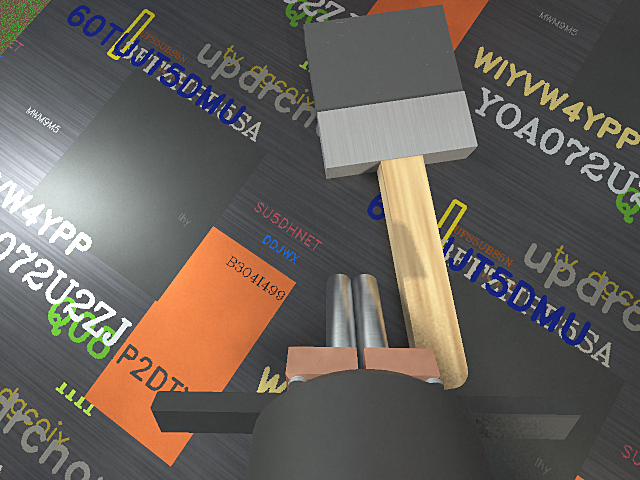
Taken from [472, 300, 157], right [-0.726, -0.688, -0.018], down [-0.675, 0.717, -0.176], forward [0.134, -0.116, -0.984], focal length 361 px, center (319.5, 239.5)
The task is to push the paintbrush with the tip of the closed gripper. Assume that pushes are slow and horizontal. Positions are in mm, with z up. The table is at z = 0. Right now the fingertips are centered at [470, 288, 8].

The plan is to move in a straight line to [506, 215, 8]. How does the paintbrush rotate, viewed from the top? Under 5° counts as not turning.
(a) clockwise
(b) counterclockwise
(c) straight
c

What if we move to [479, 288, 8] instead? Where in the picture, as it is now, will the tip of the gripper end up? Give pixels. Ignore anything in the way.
[333, 271]

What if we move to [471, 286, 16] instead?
[352, 280]

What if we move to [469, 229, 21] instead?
[455, 176]
